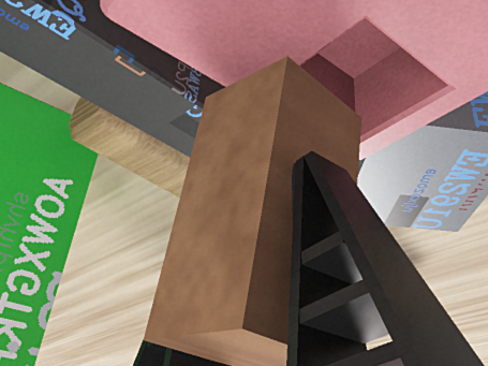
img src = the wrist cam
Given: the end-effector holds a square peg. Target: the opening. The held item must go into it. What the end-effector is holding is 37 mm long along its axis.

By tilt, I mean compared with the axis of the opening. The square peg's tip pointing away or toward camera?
toward
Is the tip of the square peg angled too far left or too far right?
Too far right
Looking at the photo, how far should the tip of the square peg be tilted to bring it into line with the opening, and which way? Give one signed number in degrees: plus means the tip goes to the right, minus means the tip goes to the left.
-5.3°
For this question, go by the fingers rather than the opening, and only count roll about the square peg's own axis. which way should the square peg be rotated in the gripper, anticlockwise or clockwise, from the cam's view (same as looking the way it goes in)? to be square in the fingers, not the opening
anticlockwise
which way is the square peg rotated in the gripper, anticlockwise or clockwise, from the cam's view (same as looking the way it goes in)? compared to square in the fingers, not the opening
clockwise
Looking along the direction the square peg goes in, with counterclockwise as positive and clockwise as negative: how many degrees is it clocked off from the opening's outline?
-6.3°
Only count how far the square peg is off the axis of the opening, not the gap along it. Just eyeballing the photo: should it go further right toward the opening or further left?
It should go further right.
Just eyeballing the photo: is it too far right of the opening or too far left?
It's too far left.
